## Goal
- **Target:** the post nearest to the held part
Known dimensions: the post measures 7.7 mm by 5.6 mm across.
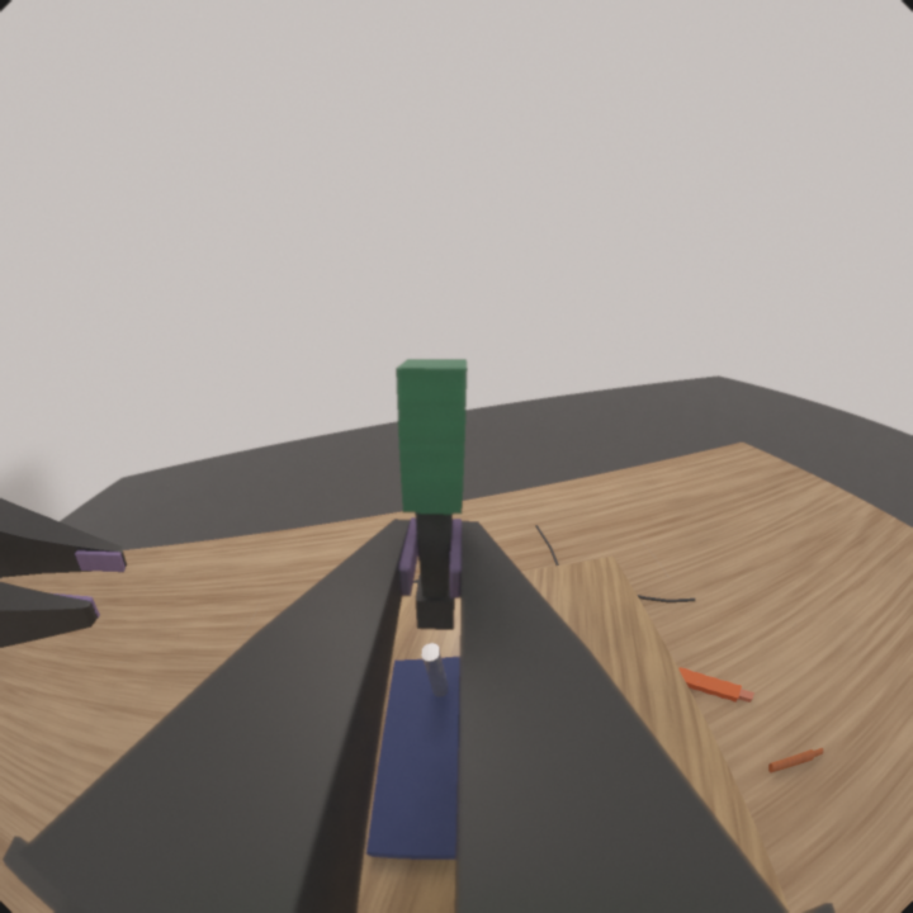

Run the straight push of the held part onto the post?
Not yet. Tilt the held part's upper end 8.3° left and 2.4° to the far side, pivoting on its lower end. Shift the held part 4.6 mm left and 1.5 mm to the far side. Then guide it straight on.

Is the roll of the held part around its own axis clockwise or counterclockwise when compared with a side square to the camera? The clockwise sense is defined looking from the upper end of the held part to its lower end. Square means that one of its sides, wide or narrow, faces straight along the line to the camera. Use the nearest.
clockwise

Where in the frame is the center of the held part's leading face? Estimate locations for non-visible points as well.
[436, 615]

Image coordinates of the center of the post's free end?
[430, 651]

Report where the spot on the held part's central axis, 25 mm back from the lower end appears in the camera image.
[435, 547]

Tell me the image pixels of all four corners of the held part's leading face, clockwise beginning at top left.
[420, 601], [455, 602], [454, 631], [416, 629]

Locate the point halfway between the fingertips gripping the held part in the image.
[436, 530]

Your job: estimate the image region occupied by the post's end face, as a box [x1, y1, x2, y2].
[421, 643, 439, 660]

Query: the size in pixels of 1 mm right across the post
3.1

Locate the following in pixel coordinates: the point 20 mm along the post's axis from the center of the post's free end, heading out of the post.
[418, 607]

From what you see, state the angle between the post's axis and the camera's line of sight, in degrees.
43.7

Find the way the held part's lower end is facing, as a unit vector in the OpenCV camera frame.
[-0.01, 0.94, 0.34]

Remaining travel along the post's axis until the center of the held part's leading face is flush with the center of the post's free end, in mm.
16.7 mm

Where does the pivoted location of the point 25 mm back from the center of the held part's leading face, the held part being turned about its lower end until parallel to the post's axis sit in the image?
[421, 547]

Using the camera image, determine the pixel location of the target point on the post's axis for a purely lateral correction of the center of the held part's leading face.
[420, 615]

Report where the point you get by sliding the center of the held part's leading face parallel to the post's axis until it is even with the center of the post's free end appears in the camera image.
[445, 652]

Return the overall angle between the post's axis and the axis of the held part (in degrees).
8.7
